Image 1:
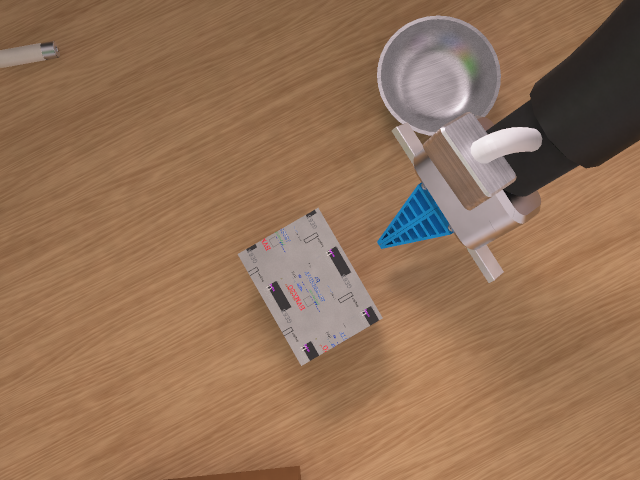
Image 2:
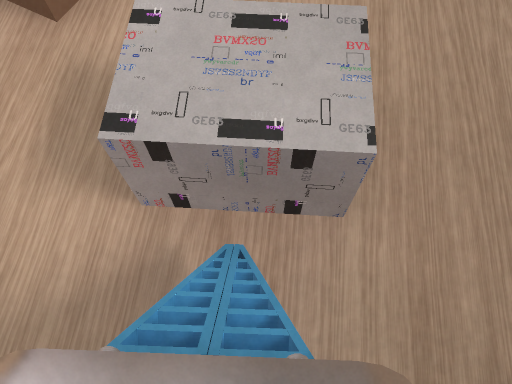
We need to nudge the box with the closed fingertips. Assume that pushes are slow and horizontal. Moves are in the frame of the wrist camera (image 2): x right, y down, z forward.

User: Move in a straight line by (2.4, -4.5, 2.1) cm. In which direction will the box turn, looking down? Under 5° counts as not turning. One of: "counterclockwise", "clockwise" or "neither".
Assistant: counterclockwise

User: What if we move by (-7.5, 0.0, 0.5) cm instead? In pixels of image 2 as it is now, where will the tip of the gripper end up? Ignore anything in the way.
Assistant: (36, 256)

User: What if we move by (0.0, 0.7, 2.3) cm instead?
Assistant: (237, 266)

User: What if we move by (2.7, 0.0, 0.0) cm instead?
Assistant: (309, 258)

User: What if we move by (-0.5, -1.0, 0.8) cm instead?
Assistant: (221, 227)
